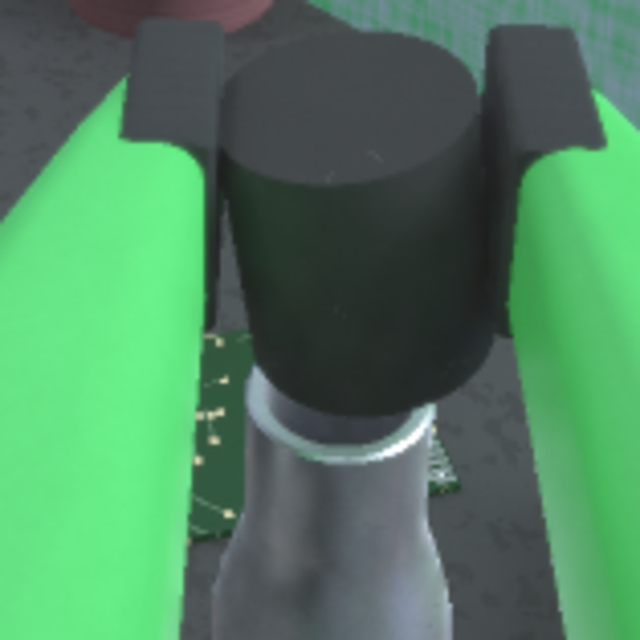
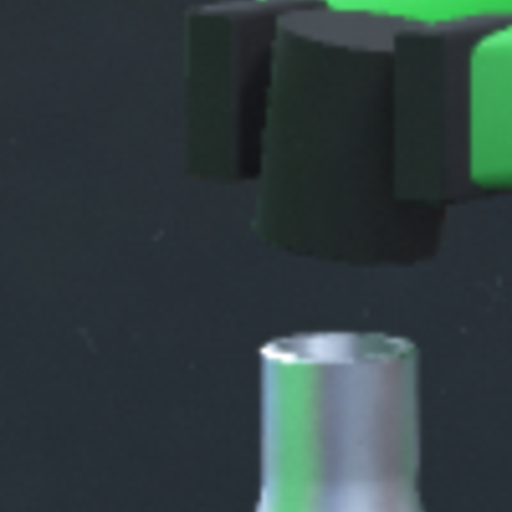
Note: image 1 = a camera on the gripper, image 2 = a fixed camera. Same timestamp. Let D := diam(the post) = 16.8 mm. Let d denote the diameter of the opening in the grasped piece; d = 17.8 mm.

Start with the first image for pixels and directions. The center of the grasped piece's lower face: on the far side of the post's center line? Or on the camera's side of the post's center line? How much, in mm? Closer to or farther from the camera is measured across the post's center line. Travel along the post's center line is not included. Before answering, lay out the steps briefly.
The first image: lower end at (373, 328), post at (340, 389)
The second image: lower end at (346, 240), post at (340, 346)
Let g be the gap along the axis, d the offset away from the first image's camera, and s the offset to the right in the first image
s ≈ 2.6 mm
In the first image it looks 5.0 mm out along the axis: 0.72 g + 0.69 d - 0.01 s = 5.0
In the second image it looks 11.5 mm out along the axis: 0.98 g - 0.13 d + 0.12 s = 11.5
Solving: g = 10.9 mm, d = -4.1 mm
Answer: 4.1 mm to the camera's side
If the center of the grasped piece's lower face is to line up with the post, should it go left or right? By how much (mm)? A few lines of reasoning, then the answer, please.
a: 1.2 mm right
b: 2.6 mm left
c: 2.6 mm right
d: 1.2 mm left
Lower end at (373, 328), post at (340, 389)
Gap along the axis ≈ 10.8 mm
Pushed straight on, it lands at (368, 424)
Its miss has a component of 29.5 px right
Scale that way ≈ 11.44 px/mm
Offset = 29.5 / 11.44 = 2.6 mm
Answer: b
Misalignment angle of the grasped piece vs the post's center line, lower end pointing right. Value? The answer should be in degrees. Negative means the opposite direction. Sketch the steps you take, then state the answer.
Lower end at (373, 328)
20 mm back along its center line: (347, 133)
If it were straight, that would be at (383, 130)
The difference has a component of 36.3 px left
At about 12.96 px/mm, that's 36.3 / 12.96 = 2.8 mm
Its top leans asin(2.8 / 20) = 8° that way, so its lower end points right
Answer: +8
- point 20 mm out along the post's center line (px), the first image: (347, 208)
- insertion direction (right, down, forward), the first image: [-0.01, 0.88, 0.47]
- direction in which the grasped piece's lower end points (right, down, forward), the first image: [0.13, 0.87, 0.47]
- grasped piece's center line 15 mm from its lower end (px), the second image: (363, 104)
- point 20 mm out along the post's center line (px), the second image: (340, 161)
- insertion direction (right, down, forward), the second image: [0.01, 0.94, 0.33]
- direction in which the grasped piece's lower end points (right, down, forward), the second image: [-0.11, 0.91, 0.40]
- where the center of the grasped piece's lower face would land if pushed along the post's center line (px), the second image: (346, 339)
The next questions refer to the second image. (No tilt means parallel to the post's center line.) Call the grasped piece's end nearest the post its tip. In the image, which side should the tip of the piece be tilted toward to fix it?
Right
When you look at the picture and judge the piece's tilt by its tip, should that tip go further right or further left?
The tip should go further right.
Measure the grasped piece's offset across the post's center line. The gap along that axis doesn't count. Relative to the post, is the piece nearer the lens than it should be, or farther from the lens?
Farther
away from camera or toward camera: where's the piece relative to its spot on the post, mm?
away from camera, 4.7 mm
